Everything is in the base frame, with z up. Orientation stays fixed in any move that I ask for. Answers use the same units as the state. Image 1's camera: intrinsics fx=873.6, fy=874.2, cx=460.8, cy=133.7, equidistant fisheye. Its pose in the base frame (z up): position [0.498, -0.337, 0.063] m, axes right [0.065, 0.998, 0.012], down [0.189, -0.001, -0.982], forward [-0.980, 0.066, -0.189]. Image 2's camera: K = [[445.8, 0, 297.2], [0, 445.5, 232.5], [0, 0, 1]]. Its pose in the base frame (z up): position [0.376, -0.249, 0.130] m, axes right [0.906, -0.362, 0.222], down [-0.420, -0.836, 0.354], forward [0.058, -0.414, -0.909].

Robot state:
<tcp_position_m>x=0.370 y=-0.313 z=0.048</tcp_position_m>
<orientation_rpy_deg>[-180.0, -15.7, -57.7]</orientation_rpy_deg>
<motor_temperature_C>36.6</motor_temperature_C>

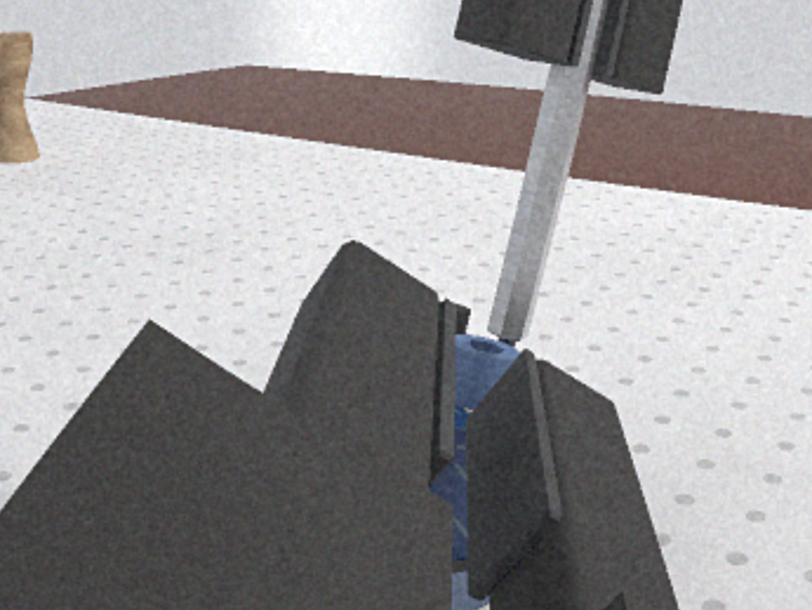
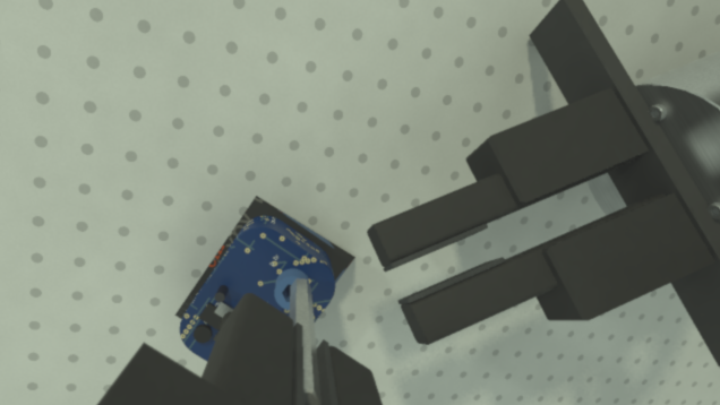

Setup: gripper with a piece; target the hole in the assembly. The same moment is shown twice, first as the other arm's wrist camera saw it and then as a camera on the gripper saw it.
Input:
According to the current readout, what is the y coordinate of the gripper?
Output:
-0.313 m

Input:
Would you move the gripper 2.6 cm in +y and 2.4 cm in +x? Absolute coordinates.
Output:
x=0.394 y=-0.287 z=0.048
